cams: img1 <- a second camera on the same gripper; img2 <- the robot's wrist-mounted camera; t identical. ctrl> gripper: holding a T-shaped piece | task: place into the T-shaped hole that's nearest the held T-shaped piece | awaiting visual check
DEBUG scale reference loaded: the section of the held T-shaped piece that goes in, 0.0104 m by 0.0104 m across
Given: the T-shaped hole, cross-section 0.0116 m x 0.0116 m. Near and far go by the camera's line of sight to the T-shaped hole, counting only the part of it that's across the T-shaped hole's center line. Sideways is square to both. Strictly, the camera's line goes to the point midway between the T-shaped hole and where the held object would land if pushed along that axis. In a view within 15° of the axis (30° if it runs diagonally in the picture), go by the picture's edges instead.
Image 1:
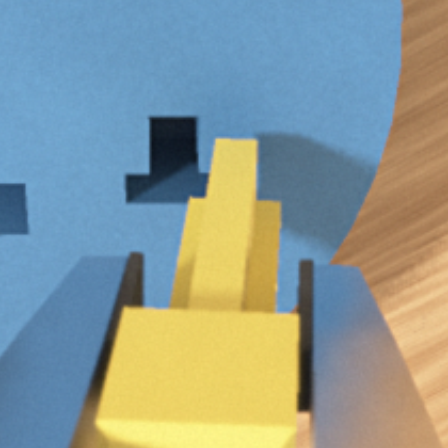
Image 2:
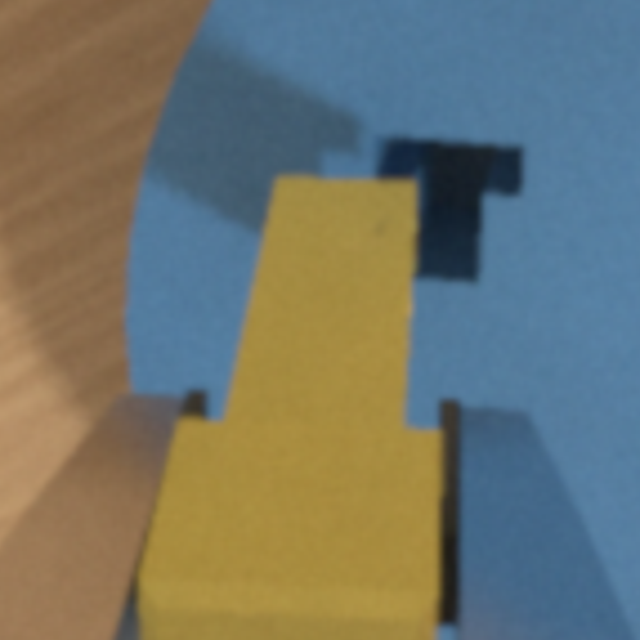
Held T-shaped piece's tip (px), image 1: x=235, y=181
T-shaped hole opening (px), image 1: x=174, y=160
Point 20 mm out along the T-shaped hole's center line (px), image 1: x=177, y=251
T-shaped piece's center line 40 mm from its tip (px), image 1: x=210, y=383
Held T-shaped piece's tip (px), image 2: x=345, y=242
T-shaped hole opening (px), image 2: x=446, y=211
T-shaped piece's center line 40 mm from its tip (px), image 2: x=308, y=534
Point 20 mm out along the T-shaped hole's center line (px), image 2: x=411, y=310
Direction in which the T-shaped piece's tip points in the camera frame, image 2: [0.01, -0.46, 0.89]
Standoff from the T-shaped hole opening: 7 mm
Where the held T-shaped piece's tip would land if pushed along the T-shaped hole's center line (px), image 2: x=359, y=213
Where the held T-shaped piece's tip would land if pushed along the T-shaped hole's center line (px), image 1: x=232, y=154
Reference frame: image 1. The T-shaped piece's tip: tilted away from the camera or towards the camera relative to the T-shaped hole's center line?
Away
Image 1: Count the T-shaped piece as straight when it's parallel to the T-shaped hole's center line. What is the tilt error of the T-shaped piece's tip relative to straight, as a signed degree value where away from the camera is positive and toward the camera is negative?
+4°
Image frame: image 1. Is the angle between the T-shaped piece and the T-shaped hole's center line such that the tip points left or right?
Right
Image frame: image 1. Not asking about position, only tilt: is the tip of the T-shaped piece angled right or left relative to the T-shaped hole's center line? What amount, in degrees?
Right, 6°
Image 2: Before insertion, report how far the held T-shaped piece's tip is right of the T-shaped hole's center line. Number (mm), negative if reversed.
-6
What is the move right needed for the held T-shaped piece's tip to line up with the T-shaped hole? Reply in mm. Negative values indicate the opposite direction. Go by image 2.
6
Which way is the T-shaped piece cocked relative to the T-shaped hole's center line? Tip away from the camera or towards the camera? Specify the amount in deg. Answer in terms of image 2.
Towards, 1°
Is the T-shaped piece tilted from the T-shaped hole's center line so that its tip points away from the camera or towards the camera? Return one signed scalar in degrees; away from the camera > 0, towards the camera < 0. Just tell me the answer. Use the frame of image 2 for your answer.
-1
